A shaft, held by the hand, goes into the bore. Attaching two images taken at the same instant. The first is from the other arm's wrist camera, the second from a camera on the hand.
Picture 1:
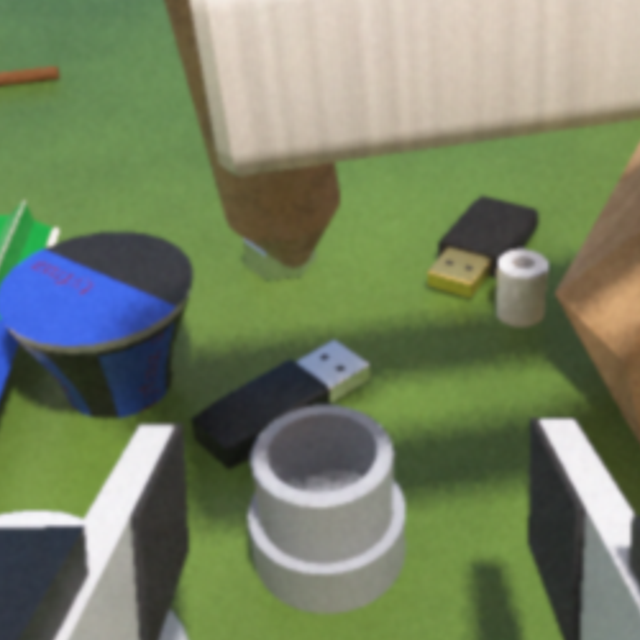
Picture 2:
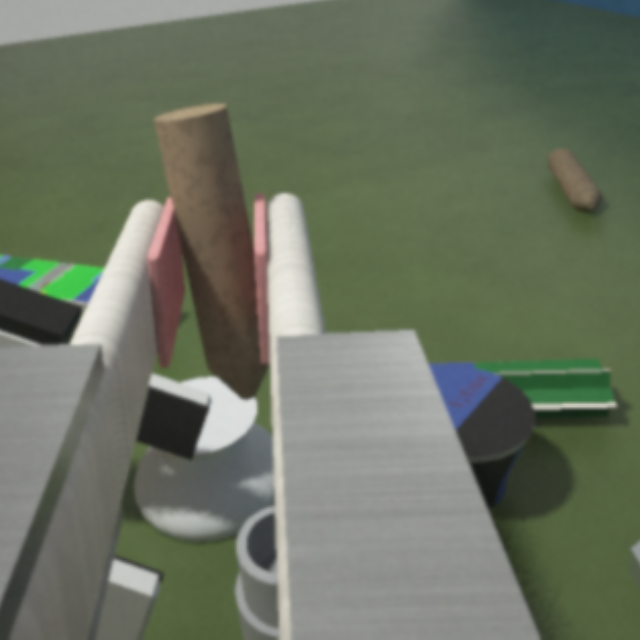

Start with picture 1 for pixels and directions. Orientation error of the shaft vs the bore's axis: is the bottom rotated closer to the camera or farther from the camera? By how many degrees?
farther, 4°
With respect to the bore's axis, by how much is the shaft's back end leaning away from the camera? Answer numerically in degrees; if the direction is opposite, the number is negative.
-4
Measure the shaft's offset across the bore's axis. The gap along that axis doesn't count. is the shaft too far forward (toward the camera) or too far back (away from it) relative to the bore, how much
too far forward, 3.8 mm
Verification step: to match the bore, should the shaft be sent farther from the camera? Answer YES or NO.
YES
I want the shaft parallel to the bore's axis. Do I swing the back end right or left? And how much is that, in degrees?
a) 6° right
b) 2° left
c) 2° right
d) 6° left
a
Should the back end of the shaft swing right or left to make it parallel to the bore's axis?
right
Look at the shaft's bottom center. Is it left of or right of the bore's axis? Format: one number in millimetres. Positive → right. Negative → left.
-1.6
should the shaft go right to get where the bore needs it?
yes
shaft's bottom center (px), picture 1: (295, 259)
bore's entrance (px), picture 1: (322, 451)
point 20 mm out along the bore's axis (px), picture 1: (315, 362)
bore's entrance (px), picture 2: (283, 540)
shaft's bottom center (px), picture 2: (248, 395)
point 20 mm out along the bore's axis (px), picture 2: (274, 476)
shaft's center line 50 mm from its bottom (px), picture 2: (206, 194)
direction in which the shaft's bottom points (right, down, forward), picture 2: [0.19, 0.96, 0.19]
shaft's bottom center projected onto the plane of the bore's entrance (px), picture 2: (268, 536)
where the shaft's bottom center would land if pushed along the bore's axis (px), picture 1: (313, 468)
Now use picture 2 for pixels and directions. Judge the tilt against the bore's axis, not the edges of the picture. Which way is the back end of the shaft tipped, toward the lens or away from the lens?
Away from the lens
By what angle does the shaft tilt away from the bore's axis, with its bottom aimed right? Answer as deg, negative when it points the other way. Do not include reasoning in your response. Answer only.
3
